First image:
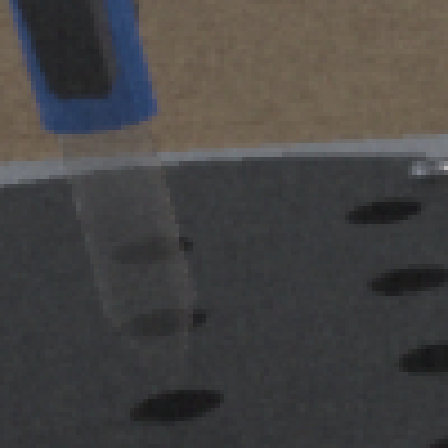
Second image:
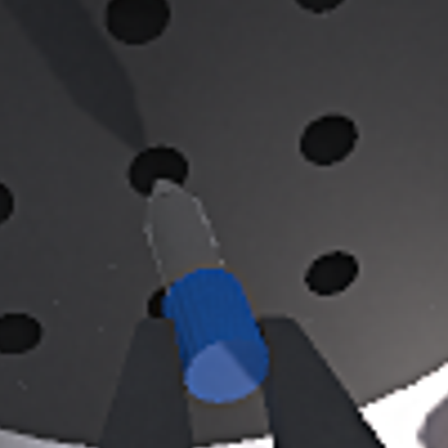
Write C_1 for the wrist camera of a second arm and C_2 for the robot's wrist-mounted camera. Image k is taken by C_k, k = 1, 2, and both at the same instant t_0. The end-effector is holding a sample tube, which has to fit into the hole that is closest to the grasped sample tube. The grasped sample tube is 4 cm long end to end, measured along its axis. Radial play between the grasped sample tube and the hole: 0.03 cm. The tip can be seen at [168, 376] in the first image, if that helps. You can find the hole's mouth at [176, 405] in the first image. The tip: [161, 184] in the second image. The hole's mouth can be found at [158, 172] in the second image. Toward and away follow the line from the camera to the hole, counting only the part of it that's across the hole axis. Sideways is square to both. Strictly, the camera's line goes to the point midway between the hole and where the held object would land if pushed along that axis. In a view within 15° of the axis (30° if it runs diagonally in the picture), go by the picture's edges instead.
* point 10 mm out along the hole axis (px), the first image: [151, 313]
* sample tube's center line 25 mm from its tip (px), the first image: [105, 134]
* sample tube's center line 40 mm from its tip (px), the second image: [227, 371]
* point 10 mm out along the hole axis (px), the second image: [170, 211]
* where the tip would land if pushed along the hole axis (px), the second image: [158, 172]
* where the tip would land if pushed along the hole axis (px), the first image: [176, 405]
